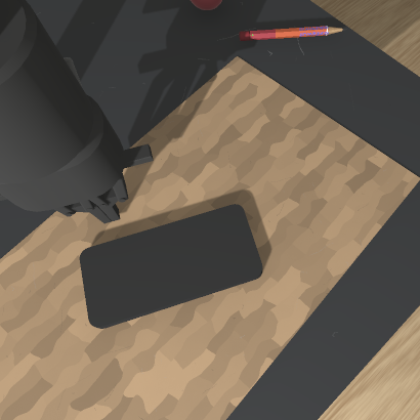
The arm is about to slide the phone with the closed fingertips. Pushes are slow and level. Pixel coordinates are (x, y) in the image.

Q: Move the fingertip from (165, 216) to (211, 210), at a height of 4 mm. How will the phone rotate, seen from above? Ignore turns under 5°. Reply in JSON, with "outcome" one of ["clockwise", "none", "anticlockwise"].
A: {"outcome": "none"}
